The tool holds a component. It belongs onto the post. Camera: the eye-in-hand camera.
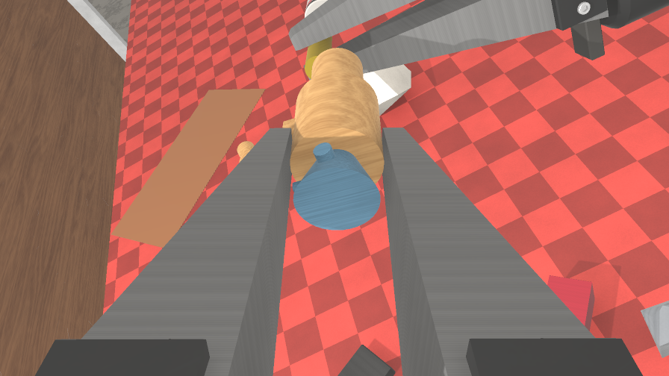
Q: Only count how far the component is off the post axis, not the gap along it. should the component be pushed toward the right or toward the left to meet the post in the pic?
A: toward the left

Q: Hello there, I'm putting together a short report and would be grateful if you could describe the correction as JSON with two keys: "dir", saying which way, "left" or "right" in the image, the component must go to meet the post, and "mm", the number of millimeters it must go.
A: {"dir": "left", "mm": 6.4}

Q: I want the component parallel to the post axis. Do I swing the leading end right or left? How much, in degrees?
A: Right, 0.7 deg

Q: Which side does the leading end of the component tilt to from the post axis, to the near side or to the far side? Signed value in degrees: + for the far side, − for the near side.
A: -9.8

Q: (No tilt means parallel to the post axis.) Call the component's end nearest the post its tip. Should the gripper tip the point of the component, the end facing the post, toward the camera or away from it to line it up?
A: Away from it

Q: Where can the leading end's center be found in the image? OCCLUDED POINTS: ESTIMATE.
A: (337, 70)

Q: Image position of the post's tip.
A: (317, 68)

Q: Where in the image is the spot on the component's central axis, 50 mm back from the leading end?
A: (336, 172)

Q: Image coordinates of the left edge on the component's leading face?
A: (311, 69)

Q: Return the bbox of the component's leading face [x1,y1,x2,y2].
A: [311, 47, 362, 92]

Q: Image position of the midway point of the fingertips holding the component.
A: (336, 142)

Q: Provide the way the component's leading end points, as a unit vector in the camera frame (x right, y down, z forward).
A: [0.01, -0.68, 0.73]

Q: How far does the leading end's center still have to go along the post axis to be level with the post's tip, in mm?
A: 1.5 mm

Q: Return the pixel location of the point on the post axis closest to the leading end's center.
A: (317, 70)

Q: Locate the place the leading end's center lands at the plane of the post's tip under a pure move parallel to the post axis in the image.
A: (337, 69)

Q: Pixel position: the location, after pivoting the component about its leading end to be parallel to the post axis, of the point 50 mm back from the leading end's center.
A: (336, 143)

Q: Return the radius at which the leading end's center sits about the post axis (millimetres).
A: 6.4 mm
